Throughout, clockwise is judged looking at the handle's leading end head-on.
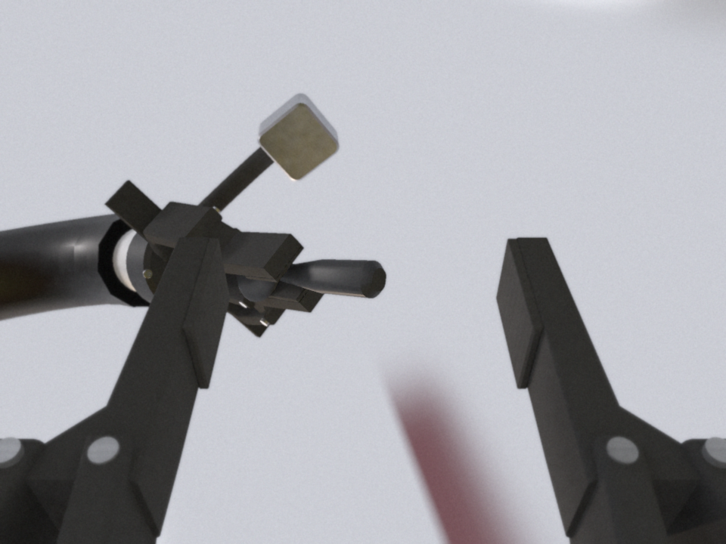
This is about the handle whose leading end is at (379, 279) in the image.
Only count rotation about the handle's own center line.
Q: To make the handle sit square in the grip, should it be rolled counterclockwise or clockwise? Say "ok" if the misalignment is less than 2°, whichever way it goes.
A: Clockwise
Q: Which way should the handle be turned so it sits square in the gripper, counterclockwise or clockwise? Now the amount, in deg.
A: 32° clockwise
